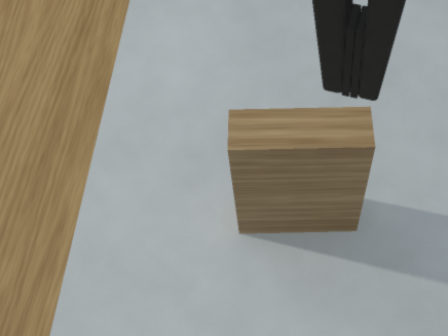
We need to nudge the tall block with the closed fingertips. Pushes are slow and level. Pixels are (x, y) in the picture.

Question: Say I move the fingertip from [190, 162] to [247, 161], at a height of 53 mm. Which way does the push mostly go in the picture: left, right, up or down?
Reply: right

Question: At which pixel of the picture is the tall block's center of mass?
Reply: [298, 176]

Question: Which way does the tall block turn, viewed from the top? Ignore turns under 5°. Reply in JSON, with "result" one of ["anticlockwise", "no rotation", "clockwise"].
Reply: {"result": "no rotation"}
